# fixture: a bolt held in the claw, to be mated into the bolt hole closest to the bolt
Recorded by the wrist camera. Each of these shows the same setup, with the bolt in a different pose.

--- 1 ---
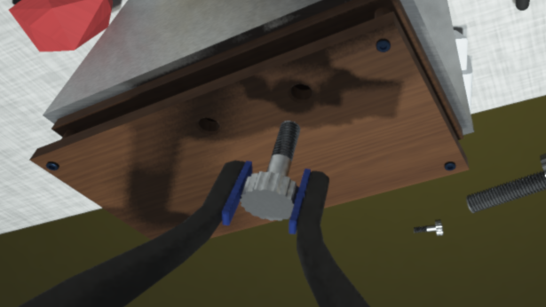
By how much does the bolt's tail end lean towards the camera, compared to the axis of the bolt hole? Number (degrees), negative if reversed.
-2.4
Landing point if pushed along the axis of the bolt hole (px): (295, 101)

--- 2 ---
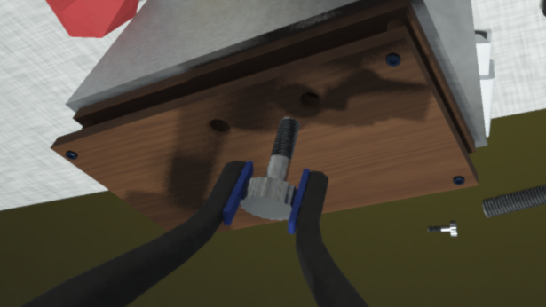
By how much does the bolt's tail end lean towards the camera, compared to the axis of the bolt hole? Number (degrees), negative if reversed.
-7.9
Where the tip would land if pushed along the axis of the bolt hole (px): (297, 99)

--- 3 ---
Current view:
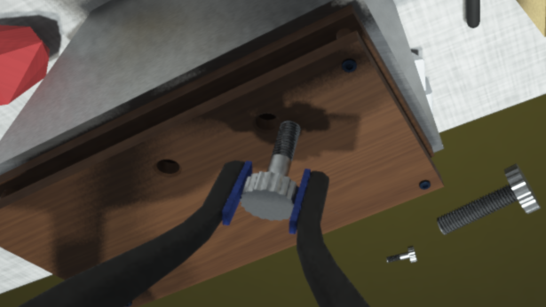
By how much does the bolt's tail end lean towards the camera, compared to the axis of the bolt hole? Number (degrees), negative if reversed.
-7.4
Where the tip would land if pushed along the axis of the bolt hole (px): (290, 124)

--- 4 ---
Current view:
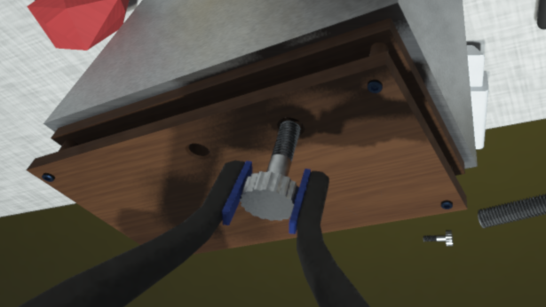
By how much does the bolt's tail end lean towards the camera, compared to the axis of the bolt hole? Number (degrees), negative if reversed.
0.0
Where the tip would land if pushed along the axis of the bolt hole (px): (290, 126)

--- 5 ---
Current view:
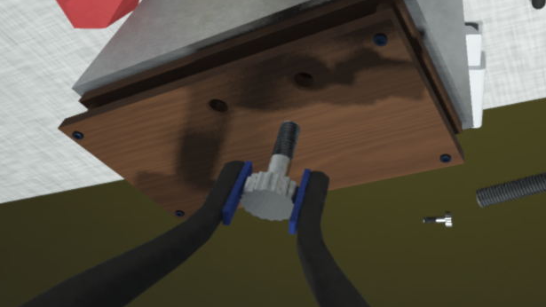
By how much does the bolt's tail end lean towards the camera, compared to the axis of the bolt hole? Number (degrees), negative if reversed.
0.0
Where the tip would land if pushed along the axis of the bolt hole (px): (303, 81)

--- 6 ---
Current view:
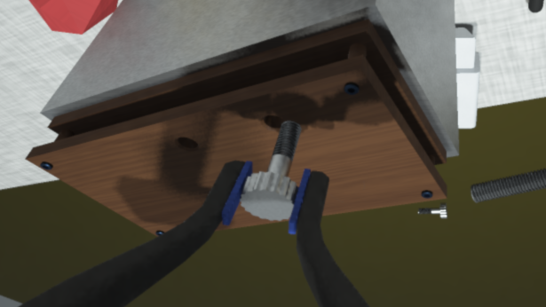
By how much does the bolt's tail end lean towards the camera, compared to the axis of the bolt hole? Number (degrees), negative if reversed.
3.8
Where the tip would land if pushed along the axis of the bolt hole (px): (294, 117)
